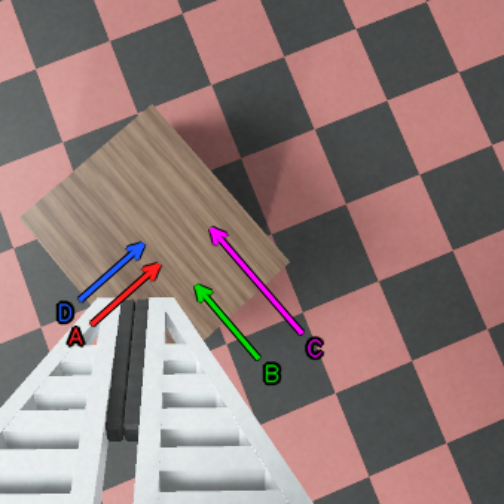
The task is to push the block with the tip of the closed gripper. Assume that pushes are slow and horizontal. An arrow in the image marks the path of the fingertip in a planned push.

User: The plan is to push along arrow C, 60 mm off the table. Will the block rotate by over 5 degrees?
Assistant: Yes.
